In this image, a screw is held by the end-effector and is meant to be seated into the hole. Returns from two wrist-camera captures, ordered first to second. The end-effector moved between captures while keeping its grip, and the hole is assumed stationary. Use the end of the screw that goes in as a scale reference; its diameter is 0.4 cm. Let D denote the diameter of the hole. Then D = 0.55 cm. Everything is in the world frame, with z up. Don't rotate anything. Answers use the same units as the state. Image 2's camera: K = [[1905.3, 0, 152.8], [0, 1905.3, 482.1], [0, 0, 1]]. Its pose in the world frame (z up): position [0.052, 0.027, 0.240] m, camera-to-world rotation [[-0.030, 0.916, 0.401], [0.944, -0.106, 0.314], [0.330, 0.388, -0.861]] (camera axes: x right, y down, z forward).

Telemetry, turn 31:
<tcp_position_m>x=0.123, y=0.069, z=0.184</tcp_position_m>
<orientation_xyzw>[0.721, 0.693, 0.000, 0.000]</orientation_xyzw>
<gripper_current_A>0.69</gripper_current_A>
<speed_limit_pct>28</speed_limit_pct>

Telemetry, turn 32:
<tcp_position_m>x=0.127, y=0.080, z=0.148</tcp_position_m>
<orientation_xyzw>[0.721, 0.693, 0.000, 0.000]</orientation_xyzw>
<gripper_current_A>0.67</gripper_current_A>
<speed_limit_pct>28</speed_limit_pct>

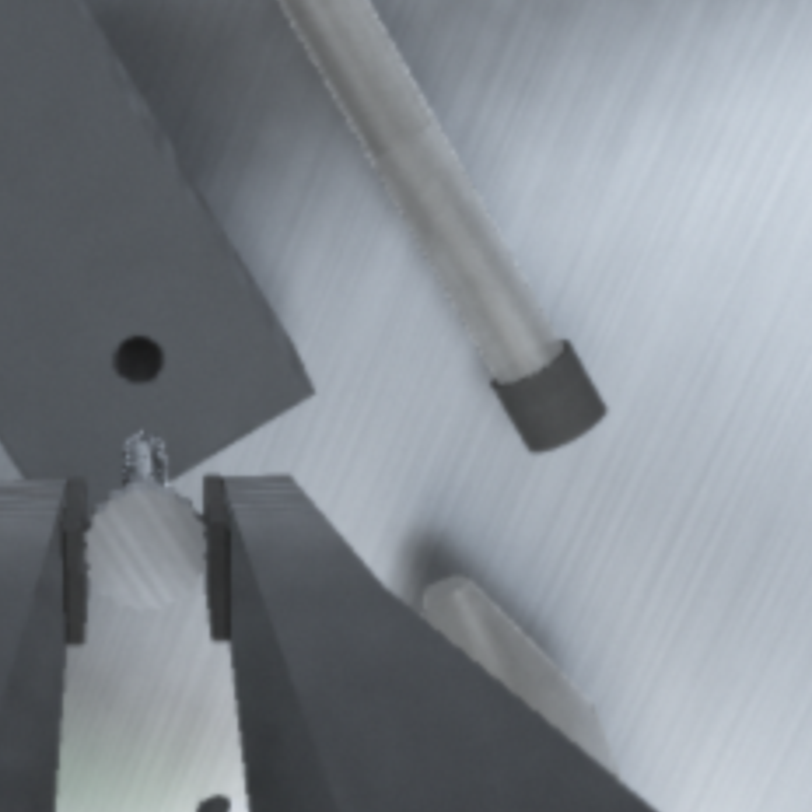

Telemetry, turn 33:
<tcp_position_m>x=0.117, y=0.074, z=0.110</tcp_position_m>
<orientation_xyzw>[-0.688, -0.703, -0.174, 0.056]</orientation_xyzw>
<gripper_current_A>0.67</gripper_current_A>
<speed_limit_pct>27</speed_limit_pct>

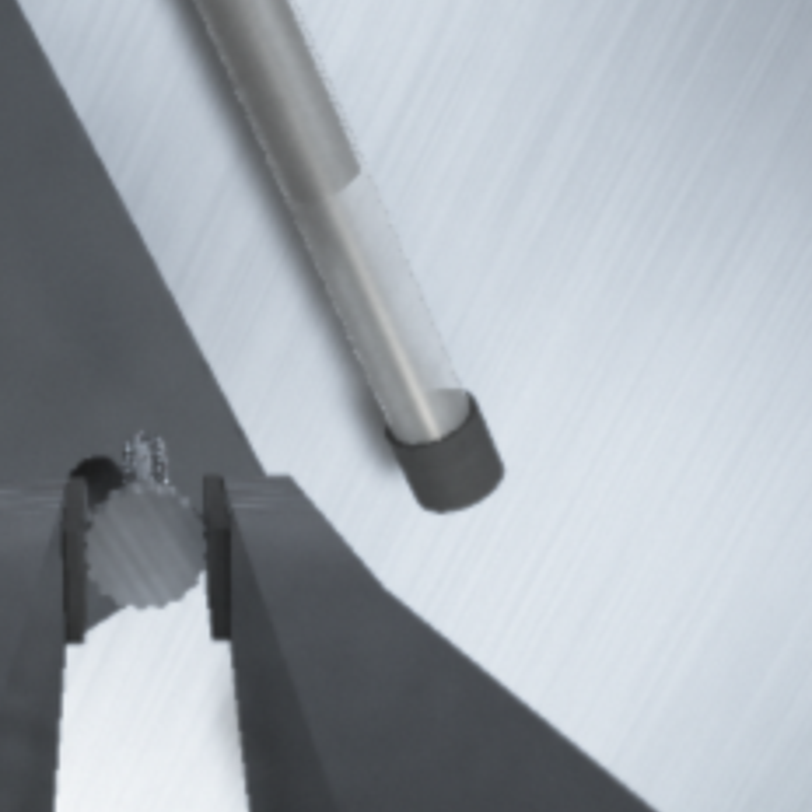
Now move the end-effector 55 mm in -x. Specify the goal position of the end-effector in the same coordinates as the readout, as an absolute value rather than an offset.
x=0.062, y=0.074, z=0.110
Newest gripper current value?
0.67 A
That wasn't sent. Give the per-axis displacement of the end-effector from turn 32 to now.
x=-0.010, y=-0.006, z=-0.038
